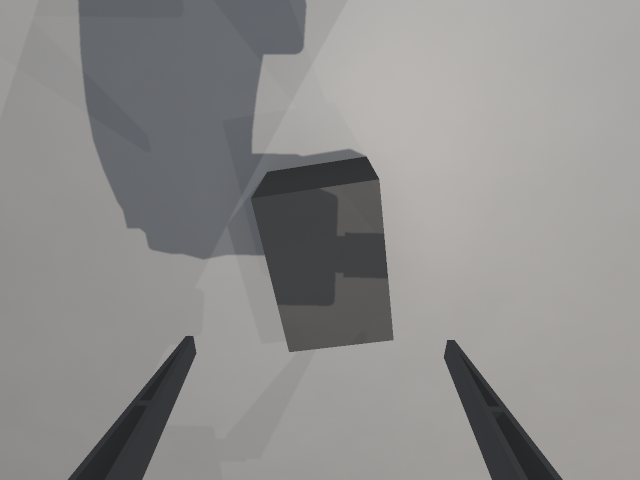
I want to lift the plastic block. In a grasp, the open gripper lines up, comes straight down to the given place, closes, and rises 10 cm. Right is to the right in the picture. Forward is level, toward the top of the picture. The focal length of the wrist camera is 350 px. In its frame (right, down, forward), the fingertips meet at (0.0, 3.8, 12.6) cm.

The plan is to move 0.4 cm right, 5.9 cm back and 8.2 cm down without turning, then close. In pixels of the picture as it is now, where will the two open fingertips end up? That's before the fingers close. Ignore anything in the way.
(257, 329) and (397, 332)

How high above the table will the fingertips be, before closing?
1.8 cm

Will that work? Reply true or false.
false
